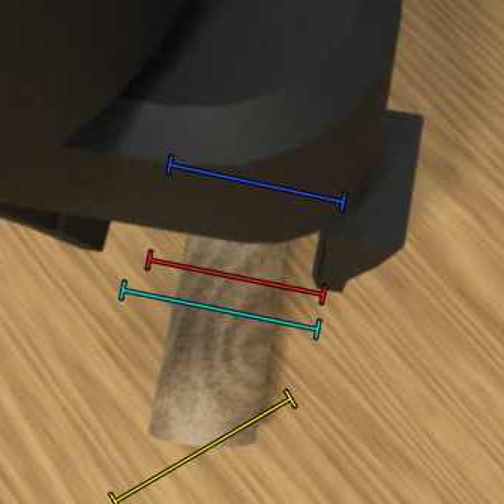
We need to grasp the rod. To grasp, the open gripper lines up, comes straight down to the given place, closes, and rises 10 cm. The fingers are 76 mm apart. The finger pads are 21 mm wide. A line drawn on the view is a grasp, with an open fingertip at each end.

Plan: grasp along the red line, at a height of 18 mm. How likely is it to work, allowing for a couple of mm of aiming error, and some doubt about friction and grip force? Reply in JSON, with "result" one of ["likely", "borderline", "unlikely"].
{"result": "likely"}
